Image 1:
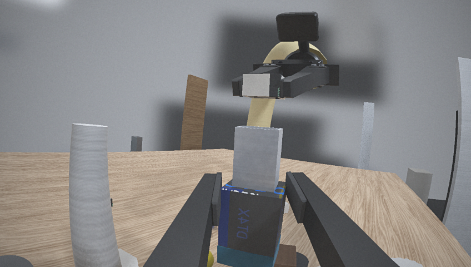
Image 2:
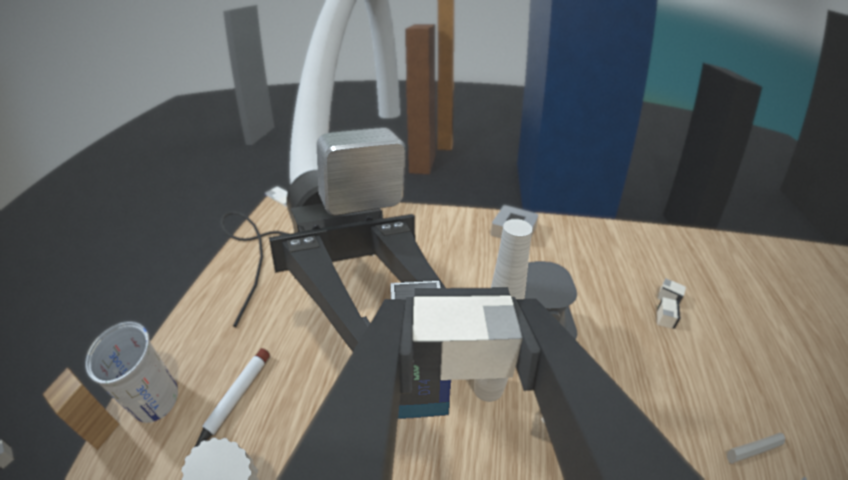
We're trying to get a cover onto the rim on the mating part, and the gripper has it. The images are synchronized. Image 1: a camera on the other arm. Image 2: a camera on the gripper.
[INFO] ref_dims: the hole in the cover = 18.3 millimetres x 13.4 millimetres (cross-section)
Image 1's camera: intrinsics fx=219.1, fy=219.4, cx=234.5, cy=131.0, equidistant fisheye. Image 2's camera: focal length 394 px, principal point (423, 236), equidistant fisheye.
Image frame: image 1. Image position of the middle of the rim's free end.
(260, 127)
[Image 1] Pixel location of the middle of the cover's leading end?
(264, 97)
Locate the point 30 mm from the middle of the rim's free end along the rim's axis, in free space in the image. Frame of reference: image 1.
(263, 54)
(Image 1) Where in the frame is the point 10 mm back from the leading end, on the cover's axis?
(265, 81)
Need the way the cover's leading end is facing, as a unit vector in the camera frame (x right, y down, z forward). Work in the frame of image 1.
[-0.05, 0.99, 0.09]
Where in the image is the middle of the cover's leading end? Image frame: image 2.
(461, 352)
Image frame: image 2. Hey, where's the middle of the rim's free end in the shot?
(416, 292)
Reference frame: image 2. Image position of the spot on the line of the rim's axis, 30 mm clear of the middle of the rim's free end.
(415, 215)
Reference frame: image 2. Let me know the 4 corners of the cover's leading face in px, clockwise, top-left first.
(415, 328), (501, 326), (512, 378), (414, 380)
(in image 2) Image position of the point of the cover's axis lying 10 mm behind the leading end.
(464, 322)
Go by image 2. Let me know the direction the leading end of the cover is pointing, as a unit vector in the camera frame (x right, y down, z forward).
[0.00, 0.86, 0.51]
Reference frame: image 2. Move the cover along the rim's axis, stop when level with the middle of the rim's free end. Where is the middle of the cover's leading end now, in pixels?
(457, 390)
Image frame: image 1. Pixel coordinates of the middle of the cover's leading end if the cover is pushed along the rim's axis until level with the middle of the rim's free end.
(263, 123)
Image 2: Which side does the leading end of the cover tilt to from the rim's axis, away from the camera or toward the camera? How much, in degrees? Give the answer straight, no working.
0.0°
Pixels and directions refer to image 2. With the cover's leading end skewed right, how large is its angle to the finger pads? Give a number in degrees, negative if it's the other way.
0.0
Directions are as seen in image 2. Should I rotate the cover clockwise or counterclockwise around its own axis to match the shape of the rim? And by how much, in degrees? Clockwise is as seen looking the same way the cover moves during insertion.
counterclockwise, 5.1°
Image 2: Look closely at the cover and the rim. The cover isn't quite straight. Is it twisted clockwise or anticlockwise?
clockwise
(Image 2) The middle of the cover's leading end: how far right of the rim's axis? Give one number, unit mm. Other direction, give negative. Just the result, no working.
+13
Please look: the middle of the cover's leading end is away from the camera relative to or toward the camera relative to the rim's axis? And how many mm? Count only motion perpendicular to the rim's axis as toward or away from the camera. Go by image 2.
toward, 41 mm
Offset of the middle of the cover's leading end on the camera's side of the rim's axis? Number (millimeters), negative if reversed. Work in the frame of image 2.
+41
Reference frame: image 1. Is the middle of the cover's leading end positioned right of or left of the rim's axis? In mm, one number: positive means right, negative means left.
+1
